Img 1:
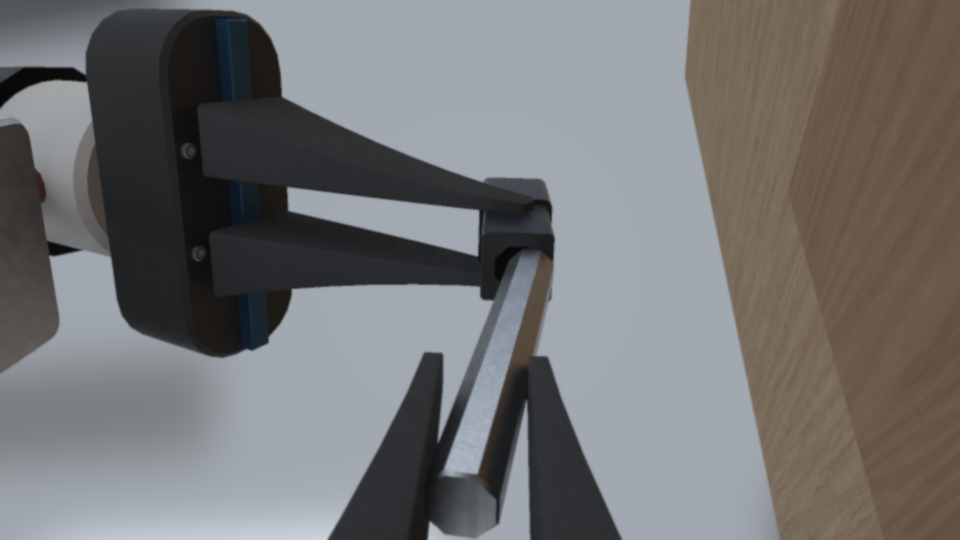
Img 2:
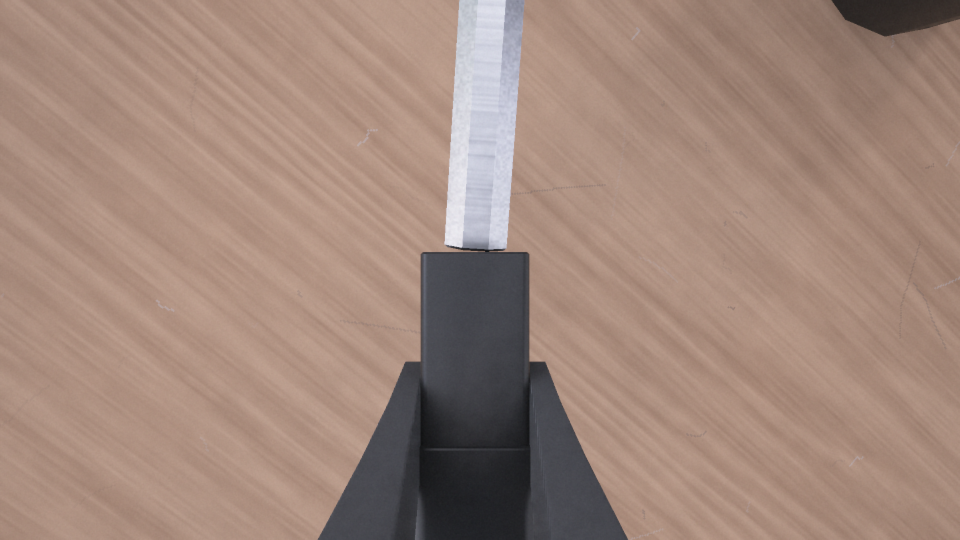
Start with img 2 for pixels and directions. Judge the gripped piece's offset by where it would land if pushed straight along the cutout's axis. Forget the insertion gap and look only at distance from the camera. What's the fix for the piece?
Move it toward the camera.

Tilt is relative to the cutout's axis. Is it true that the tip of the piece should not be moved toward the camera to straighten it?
No

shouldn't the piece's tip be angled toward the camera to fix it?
yes

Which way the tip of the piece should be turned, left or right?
It should be turned to the right.
